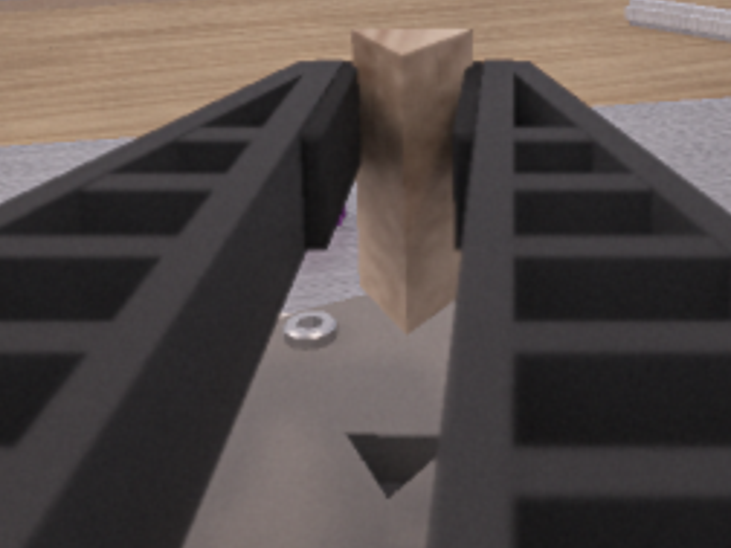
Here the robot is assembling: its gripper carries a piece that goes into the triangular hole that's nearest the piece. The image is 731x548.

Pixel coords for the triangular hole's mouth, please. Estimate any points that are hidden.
(398, 454)
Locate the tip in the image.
(413, 301)
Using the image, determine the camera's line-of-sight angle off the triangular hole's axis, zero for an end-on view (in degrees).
56°
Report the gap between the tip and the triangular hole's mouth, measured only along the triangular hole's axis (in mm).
19.2 mm
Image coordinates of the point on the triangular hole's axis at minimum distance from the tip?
(394, 290)
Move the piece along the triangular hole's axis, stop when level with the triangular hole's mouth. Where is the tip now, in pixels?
(417, 468)
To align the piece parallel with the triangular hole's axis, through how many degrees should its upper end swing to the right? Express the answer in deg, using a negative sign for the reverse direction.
0
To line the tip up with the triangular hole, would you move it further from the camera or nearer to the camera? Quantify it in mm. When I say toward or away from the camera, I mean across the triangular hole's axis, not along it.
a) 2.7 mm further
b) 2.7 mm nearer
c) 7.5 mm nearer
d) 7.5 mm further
a
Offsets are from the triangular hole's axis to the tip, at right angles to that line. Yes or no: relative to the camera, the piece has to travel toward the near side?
No
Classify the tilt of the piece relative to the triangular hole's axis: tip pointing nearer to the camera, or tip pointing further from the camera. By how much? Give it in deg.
0°
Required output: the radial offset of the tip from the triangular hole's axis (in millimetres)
3.3 mm
